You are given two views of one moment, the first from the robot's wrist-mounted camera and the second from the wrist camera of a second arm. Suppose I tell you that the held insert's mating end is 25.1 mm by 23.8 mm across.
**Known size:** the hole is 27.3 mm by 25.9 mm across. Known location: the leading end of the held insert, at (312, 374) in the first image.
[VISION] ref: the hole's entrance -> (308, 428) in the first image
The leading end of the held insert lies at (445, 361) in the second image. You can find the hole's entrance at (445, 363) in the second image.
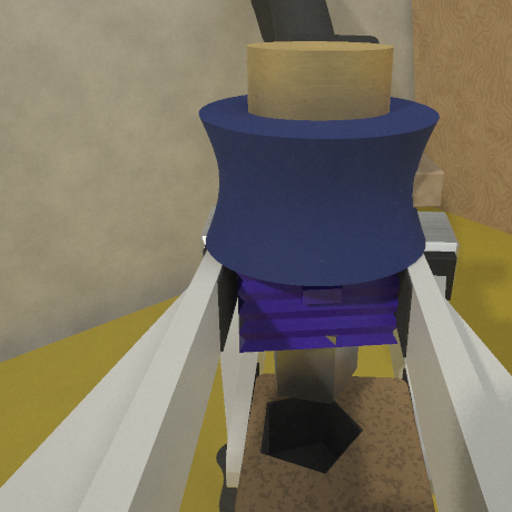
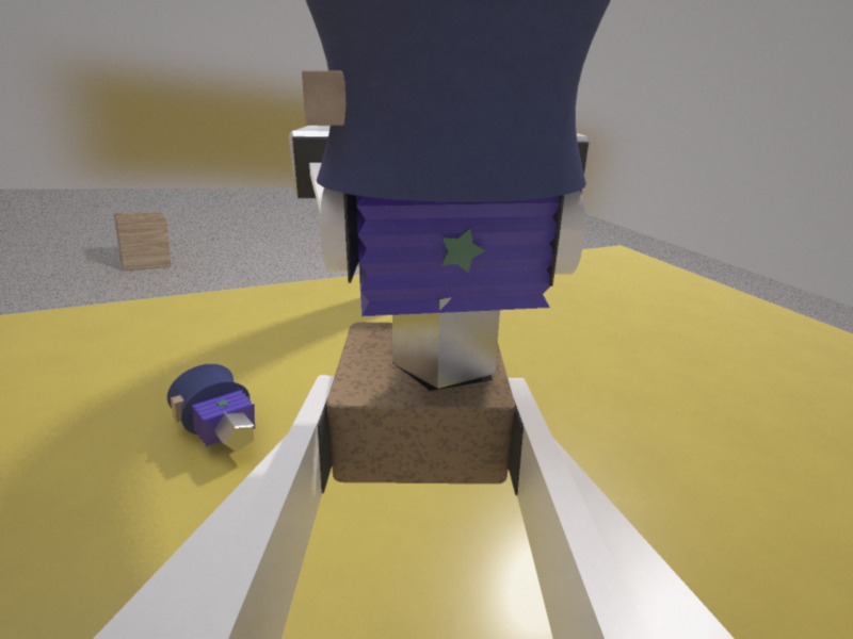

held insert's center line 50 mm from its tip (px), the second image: (452, 153)
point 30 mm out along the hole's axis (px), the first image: (310, 335)
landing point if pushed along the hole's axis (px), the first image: (311, 395)

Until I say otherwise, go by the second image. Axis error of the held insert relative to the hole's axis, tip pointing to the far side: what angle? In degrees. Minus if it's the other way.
0

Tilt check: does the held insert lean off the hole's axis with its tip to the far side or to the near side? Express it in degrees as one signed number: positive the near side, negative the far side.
0
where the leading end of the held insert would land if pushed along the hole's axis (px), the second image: (444, 387)
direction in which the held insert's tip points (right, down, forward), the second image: [-0.01, 0.91, 0.41]

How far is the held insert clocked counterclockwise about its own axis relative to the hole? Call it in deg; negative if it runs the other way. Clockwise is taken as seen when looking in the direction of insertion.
8

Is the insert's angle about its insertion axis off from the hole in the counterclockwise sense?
Yes.
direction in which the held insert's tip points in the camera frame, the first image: [-0.02, 0.94, 0.34]
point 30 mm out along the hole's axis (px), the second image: (449, 260)

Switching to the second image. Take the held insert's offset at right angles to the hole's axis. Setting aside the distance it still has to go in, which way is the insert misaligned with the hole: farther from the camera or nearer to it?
Nearer

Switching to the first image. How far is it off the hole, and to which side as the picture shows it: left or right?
0.7 mm to the right

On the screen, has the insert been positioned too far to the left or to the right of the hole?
It has been positioned too far to the right.
